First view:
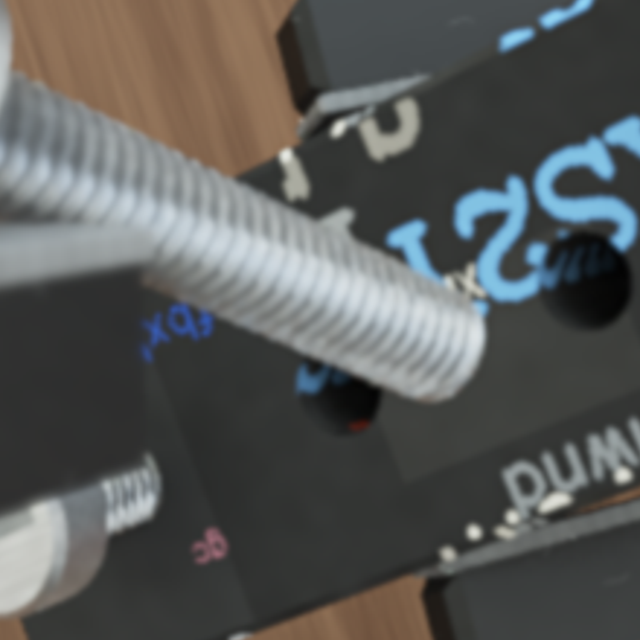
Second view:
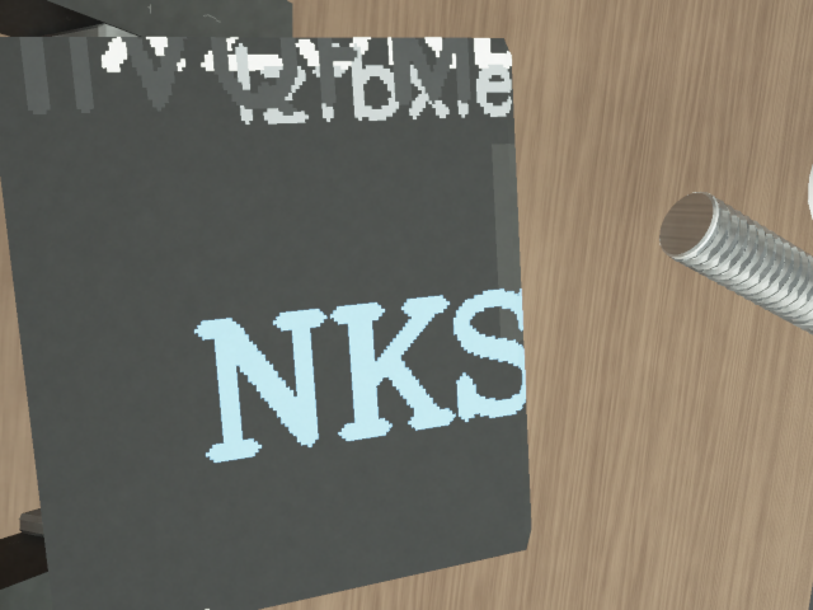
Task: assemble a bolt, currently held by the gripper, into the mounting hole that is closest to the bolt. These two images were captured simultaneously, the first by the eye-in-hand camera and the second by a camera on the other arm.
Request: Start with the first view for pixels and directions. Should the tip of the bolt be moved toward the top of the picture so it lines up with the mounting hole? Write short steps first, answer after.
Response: Leading end at (440, 347), mounting hole at (584, 281)
Gap along the axis ≈ 28.2 mm
Pushed straight in, it lands at (585, 300)
Its miss has a component of 18.2 px toward the bottom of the picture
Scale that way ≈ 12.27 px/mm
Offset = 18.2 / 12.27 = 1.5 mm
Final answer: Yes
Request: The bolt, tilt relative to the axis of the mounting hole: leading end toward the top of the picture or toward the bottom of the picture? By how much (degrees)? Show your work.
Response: Leading end at (440, 347)
30 mm back along its center line: (115, 197)
If it were straight, that would be at (202, 424)
The difference has a component of 247.4 px toward the top of the picture
At about 18.2 px/mm, that's 247.4 / 18.2 = 13.6 mm
Its back end leans asin(13.6 / 30) = 27° that way, so its leading end points toward the bottom of the picture
Final answer: 27° down
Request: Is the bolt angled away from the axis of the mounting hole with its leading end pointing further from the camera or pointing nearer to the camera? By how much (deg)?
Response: 8° nearer
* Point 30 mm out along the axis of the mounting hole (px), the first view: (427, 328)
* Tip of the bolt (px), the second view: (685, 223)
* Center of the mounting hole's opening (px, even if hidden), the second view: (442, 259)
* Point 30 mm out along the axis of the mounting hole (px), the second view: (703, 235)
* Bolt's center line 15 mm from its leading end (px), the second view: (776, 275)
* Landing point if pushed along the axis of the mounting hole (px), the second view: (439, 244)
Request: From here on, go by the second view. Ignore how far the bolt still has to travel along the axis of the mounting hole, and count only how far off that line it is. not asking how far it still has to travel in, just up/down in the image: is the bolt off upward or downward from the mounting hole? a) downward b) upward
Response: b
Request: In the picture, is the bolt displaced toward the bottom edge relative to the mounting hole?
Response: No
